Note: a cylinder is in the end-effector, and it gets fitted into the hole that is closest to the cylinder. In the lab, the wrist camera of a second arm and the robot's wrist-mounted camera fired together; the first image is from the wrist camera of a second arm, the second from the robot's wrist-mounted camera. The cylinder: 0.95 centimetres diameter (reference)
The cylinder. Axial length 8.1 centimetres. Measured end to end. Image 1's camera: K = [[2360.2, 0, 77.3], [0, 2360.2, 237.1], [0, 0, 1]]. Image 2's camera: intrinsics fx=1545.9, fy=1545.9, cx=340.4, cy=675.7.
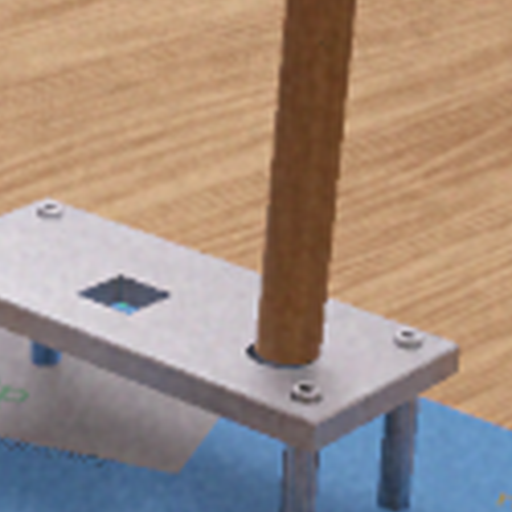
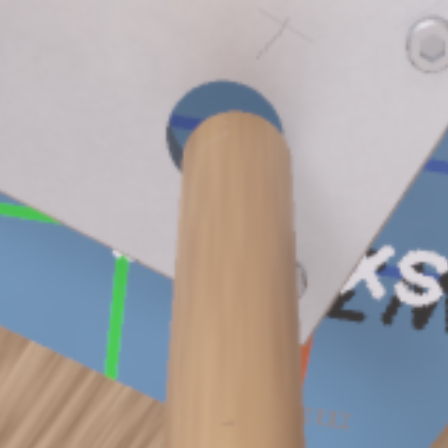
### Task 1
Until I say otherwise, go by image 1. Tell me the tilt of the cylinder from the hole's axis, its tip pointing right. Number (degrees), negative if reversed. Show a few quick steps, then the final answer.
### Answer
Tip at (288, 350)
50 mm back along its center line: (319, 12)
If it were straight, that would be at (313, 11)
The difference has a component of 6.3 px right
At about 7.51 px/mm, that's 6.3 / 7.51 = 0.8 mm
Its rear end leans asin(0.8 / 50) = 1° that way, so its tip points left
Answer: -1
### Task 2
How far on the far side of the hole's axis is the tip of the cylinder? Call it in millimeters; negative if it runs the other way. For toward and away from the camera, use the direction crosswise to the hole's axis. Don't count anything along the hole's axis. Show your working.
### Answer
Image 1: tip at (288, 350), hole at (281, 353)
Image 2: tip at (237, 165), hole at (225, 138)
Let g be the gap along the axis, d the offset away from image 1's camera, and s the offset to the right in image 1
s ≈ 0.9 mm
In image 1 it looks 0.6 mm out along the axis: 0.91 g + 0.42 d = 0.6
In image 2 it looks 2.1 mm out along the axis: 0.4 g - 0.9 d - 0.16 s = 2.1
Solving: g = 1.5 mm, d = -1.8 mm
Answer: -1.8
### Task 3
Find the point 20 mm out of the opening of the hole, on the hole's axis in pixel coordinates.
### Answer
(291, 223)
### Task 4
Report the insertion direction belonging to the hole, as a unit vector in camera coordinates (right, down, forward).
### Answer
[-0.03, 0.92, 0.38]
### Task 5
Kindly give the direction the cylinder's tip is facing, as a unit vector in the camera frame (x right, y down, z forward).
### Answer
[-0.05, 0.92, 0.38]
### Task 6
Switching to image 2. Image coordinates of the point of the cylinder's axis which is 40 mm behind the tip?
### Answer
(234, 425)
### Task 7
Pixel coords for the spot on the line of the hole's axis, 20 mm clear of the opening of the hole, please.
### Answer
(217, 248)
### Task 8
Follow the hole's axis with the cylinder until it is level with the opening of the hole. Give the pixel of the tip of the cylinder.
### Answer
(237, 157)
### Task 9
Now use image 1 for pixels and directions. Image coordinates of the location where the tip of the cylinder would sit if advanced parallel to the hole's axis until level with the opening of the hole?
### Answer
(287, 359)
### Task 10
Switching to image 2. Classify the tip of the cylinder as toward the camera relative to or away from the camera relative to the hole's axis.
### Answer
Away
